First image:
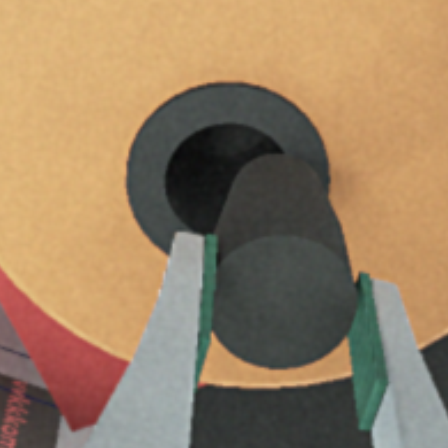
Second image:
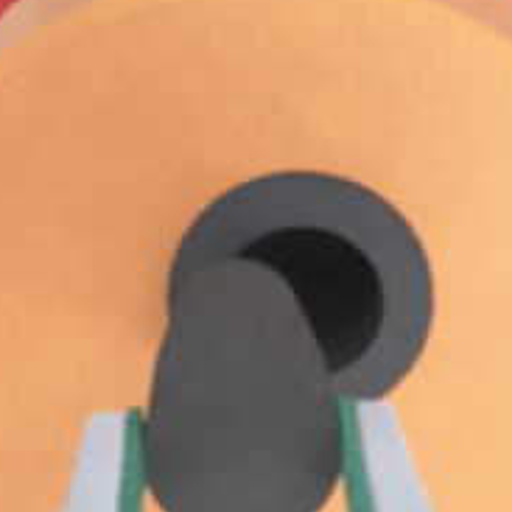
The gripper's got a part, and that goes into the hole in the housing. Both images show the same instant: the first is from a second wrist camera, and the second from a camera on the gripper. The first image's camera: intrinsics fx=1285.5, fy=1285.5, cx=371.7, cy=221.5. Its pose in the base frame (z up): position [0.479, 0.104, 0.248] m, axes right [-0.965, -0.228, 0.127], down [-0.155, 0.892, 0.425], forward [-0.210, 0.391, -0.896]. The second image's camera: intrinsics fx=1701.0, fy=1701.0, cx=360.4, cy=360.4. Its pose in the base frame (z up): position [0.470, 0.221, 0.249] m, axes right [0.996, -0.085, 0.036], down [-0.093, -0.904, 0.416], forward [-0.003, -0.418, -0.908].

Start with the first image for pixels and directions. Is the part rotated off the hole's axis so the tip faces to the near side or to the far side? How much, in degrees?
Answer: Far side, 1°

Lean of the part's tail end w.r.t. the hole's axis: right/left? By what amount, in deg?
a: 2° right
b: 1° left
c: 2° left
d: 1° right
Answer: c

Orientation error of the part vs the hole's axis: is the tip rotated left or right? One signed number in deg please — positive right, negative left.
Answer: 2

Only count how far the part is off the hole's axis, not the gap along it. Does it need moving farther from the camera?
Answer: No.

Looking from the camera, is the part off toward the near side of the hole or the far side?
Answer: Far side

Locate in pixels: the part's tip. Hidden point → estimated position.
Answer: (277, 196)

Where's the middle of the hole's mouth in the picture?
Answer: (229, 182)

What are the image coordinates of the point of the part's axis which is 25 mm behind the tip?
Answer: (281, 295)

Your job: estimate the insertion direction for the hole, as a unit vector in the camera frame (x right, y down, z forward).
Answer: [-0.13, -0.43, 0.90]

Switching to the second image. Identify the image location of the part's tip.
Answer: (236, 315)

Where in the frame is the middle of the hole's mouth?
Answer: (300, 304)

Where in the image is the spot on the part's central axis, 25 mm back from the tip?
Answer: (242, 445)

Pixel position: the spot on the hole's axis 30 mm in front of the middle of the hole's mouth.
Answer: (302, 463)

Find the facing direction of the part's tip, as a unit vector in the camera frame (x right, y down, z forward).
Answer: [-0.08, -0.41, 0.91]

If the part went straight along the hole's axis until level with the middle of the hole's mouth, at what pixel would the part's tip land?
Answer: (237, 309)

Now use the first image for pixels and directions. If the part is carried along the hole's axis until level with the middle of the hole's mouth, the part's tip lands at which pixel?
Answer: (276, 191)
